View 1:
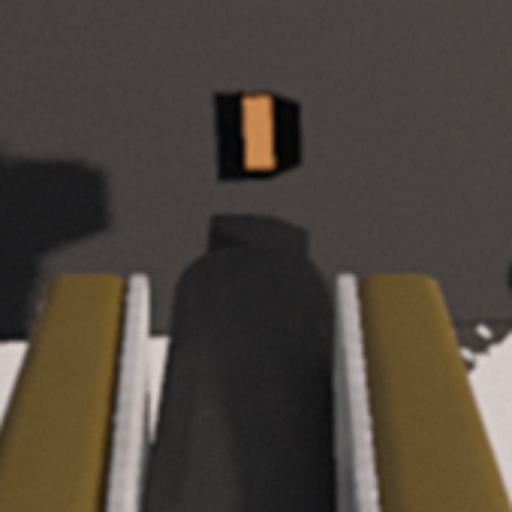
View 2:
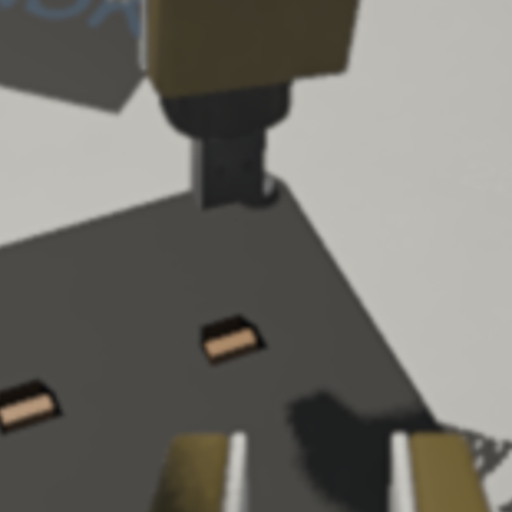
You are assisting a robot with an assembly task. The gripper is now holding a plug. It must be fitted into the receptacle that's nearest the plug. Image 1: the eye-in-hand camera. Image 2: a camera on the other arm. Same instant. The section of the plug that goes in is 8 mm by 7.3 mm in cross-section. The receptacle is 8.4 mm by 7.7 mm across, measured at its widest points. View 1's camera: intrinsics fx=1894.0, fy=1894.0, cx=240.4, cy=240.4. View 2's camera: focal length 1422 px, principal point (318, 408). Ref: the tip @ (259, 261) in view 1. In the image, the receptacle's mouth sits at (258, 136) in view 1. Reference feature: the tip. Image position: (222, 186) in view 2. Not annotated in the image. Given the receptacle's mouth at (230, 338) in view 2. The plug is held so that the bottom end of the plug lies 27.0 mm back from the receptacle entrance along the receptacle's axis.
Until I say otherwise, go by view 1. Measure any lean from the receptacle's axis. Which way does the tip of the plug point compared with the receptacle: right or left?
Right

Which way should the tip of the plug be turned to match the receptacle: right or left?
Left

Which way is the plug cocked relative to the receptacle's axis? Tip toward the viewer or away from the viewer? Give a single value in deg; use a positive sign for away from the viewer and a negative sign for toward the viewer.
-4

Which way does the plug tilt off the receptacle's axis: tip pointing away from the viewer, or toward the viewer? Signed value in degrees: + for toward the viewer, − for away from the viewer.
4

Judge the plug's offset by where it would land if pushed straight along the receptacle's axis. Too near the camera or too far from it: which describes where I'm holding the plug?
Too far from it.

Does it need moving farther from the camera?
No.

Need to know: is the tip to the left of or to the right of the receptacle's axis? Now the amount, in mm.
0 mm

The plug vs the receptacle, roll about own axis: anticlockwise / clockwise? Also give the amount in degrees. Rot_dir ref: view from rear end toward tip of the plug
3° clockwise

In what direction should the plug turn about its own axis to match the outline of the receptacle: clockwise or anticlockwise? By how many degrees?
3° anticlockwise
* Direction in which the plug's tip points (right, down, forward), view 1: [0.04, -0.44, 0.90]
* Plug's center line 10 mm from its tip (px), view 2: (224, 121)
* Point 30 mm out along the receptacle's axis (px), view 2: (215, 168)
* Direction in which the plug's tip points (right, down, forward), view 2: [-0.07, 0.63, 0.77]
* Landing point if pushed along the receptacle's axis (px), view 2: (235, 336)
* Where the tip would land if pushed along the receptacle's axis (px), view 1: (258, 144)
